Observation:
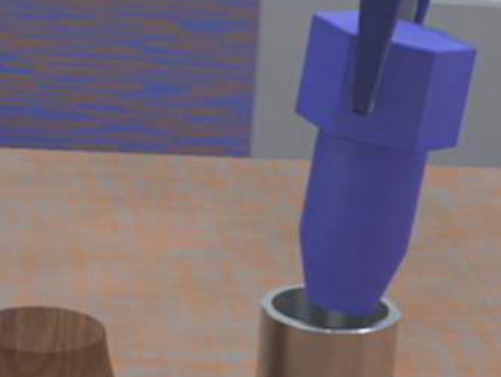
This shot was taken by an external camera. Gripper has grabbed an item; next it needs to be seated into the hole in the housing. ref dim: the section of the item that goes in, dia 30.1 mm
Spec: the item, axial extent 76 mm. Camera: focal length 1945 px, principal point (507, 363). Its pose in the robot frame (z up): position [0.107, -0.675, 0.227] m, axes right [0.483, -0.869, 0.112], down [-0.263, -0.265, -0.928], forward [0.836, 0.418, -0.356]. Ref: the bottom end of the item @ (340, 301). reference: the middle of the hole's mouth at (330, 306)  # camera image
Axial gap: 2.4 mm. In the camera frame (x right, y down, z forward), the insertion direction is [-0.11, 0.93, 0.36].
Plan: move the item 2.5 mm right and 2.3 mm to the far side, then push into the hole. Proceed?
Not yet. That move goes the wrong way. Swing the item's tail end 6° left and 2° to the near side, pivoting on its tip. Move the item 2.5 mm left and 2.3 mm to the far side. Then slide it straight in.

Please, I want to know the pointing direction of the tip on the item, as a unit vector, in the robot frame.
[-0.09, 0.07, -0.99]

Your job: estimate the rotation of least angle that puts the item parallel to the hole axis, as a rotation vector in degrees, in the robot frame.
[-4, -5, 0]

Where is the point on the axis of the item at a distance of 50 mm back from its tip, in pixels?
(376, 125)

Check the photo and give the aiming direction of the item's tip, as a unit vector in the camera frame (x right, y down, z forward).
[-0.22, 0.93, 0.30]

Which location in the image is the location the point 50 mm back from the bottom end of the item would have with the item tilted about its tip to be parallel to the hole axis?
(355, 124)

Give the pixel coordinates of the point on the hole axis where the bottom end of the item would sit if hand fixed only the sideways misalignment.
(331, 298)

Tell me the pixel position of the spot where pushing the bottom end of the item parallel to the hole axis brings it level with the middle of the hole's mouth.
(339, 310)
